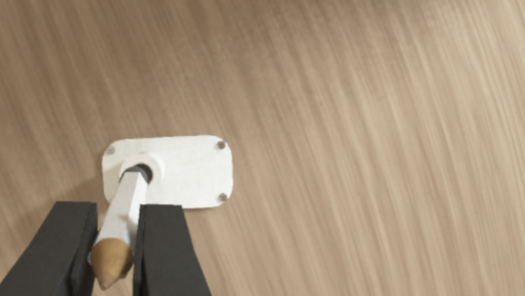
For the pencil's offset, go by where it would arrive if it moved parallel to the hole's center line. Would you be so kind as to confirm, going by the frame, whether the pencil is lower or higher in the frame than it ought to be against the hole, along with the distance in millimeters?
Higher, 1.0 mm

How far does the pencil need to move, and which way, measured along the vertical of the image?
1.0 mm toward the bottom

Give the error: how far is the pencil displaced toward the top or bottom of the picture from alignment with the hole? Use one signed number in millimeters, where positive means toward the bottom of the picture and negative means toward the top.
-1.0 mm

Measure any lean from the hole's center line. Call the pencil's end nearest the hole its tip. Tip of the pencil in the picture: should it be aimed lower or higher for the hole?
lower

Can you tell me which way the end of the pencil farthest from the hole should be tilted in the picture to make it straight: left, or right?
Left

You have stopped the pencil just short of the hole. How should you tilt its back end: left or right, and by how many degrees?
Left, 2°

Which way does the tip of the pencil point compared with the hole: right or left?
Left
